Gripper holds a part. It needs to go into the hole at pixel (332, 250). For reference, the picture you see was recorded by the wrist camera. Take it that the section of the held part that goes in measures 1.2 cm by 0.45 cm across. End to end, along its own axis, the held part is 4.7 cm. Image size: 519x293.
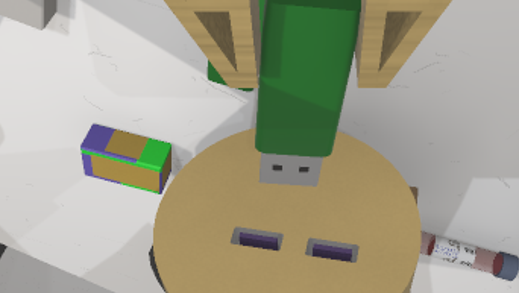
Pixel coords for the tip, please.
(288, 176)

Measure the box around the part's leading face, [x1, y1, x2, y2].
[258, 166, 317, 187]

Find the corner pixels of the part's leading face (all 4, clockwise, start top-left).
(260, 166), (317, 169), (317, 187), (258, 183)

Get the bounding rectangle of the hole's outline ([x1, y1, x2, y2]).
[304, 237, 359, 263]

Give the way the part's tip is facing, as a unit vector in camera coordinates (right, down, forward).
[-0.11, 0.63, 0.77]

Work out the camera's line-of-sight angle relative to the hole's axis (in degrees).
32

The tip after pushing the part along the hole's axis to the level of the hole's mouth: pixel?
(291, 251)

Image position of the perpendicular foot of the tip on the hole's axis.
(335, 175)

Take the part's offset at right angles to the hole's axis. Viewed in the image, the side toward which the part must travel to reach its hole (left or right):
Right

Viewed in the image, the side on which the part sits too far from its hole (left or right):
Left

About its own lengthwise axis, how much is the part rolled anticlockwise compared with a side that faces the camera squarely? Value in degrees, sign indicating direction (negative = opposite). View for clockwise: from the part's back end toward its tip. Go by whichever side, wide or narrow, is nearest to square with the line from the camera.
5

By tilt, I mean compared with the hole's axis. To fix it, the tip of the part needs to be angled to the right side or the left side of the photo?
It needs to be angled to the right side.

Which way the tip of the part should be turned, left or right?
It should be turned to the right.

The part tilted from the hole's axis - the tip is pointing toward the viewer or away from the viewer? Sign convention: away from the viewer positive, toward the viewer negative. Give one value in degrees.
2

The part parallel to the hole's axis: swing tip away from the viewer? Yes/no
No

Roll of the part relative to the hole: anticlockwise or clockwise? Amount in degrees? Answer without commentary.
10° anticlockwise

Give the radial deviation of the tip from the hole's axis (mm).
10
